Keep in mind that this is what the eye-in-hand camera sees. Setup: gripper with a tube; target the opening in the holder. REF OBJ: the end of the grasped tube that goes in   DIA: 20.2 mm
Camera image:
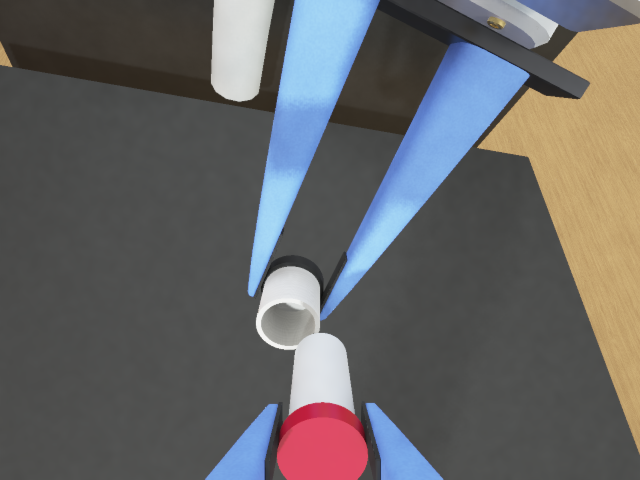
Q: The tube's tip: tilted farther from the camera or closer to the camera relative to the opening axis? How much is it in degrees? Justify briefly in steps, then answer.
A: If it were straight, the tube would be seen about 42° from end-on
It's seen about 31° from end-on
Its tail end leans 42 - 31 = 11° closer to the camera, so its tip points farther from the camera
=> farther, 11 deg
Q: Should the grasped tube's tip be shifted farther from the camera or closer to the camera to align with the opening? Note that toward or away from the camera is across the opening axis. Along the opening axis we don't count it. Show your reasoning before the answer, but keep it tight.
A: Tip at (320, 355), opening at (288, 324)
Gap along the axis ≈ 1.9 mm
Pushed straight in, it lands at (320, 351)
Its miss has a component of 25.1 px farther from the camera
Scale that way ≈ 2.03 px/mm
Offset = 25.1 / 2.03 = 12.4 mm
=> closer
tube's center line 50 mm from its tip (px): (322, 454)
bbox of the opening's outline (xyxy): [260, 302, 315, 346]
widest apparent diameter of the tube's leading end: 46 px
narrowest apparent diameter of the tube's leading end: 41 px
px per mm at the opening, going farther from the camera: 2.1
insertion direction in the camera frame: [0.00, -0.44, 0.90]
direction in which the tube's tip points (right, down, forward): [-0.01, -0.25, 0.97]
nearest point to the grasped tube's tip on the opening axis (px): (287, 328)
